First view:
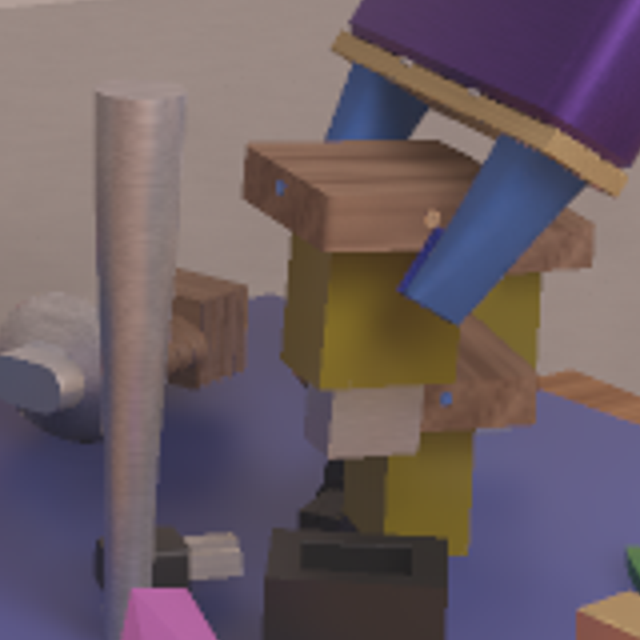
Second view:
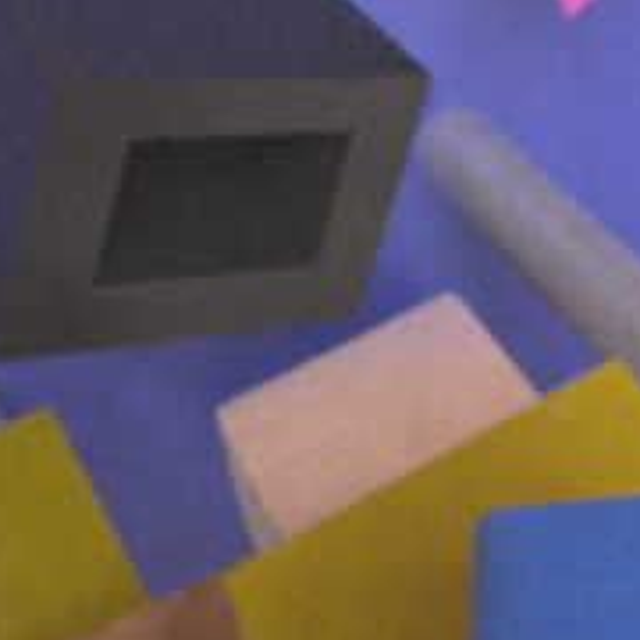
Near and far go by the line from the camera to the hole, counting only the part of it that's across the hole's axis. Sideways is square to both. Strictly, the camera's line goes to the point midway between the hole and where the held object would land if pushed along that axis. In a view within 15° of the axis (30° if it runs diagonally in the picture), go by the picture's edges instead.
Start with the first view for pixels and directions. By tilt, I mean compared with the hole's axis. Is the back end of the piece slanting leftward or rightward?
It slants rightward.

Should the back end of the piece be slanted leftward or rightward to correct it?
It should be slanted leftward.

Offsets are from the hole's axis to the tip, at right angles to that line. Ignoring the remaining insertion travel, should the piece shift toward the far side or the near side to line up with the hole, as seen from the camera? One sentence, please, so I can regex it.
It should shift toward the near side.

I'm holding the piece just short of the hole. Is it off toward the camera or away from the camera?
It's off away from the camera.

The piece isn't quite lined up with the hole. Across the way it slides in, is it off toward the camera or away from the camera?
away

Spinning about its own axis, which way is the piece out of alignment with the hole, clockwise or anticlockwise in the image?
It's out anticlockwise.

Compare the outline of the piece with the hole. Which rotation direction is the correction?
Clockwise

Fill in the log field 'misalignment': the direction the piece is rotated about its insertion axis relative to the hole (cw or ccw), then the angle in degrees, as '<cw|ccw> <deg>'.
ccw 26
